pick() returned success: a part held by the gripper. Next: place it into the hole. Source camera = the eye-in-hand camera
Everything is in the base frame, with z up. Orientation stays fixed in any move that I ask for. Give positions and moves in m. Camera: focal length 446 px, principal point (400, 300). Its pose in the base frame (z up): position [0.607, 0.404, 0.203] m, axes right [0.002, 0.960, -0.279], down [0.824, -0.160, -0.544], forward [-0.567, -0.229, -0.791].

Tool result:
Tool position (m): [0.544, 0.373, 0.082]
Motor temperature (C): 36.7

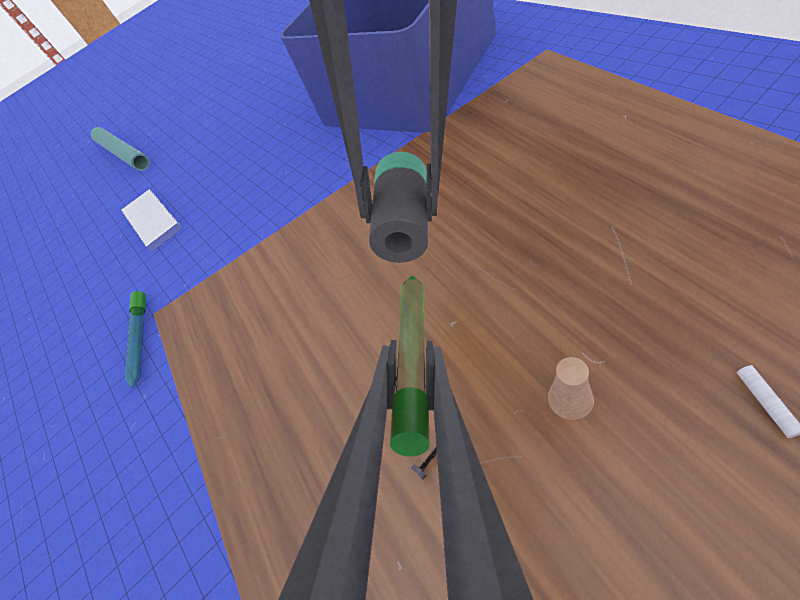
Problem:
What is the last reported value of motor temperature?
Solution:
36.7 C
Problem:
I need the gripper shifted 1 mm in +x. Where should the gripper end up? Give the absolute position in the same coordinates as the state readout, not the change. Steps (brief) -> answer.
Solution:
Now at [0.544, 0.373, 0.082]
Move by [0.001, 0.000, 0.000]
x: 0.544 + 0.001 = 0.545
y: 0.373 + 0.000 = 0.373
z: 0.082 + 0.000 = 0.082
So: [0.545, 0.373, 0.082]
